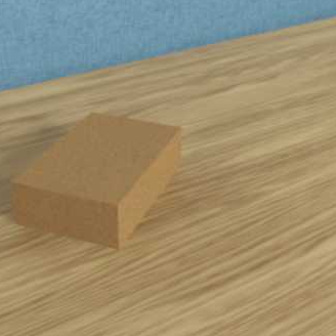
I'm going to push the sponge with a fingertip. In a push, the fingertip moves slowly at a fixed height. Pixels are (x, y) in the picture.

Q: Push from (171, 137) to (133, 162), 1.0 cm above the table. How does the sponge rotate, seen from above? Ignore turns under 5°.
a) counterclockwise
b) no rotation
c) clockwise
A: b
